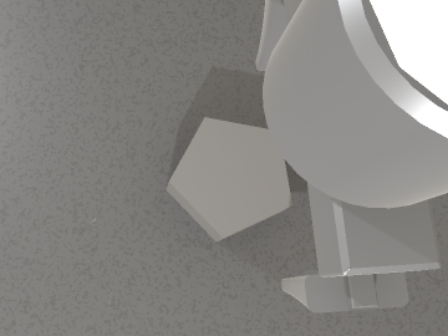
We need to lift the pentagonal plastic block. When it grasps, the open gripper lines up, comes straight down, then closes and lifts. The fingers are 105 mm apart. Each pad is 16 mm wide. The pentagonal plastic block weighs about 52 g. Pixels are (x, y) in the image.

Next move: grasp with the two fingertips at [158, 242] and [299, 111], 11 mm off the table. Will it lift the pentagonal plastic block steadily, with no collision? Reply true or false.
true
